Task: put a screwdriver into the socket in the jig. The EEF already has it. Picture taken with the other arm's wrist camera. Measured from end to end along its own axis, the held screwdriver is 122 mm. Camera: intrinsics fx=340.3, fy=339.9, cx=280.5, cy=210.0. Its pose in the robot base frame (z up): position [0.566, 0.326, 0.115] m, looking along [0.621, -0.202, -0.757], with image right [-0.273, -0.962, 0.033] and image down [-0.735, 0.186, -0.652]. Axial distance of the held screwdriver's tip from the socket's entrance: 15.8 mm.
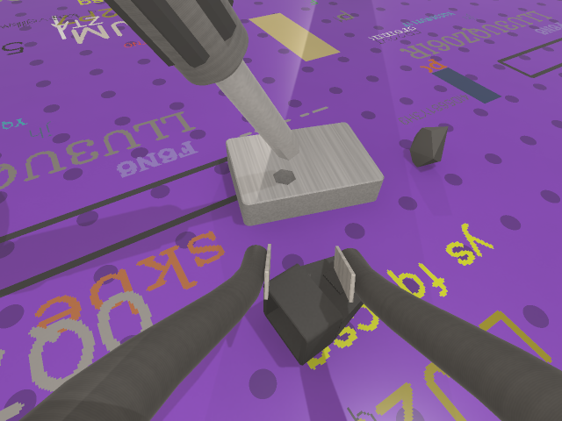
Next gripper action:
Tilt the screwdriver's top 23° right and 22° away from the camera, pivoting on its lower end. Twist it 19° counterclockwise, as seen from its top. Move the screwdriver 1.4 mm left and 1.4 mm away from the camera. Then slide it straight in.
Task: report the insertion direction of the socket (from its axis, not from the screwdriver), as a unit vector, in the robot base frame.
[0.00, 0.00, -1.00]
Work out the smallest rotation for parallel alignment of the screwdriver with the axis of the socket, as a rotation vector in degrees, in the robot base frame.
[29, 12, 0]
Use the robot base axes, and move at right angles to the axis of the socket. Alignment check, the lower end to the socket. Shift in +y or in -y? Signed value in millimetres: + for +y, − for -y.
0.9
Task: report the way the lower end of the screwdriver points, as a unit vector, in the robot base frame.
[0.21, -0.48, -0.85]
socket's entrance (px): [284, 176]
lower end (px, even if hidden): [289, 150]
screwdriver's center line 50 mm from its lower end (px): [220, 60]
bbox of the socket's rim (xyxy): [273, 169, 295, 184]
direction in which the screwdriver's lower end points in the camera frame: [0.38, 0.31, 0.87]
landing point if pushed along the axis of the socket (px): [287, 179]
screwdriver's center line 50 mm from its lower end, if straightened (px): [298, 8]
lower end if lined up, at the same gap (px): [285, 147]
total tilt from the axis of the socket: 32°
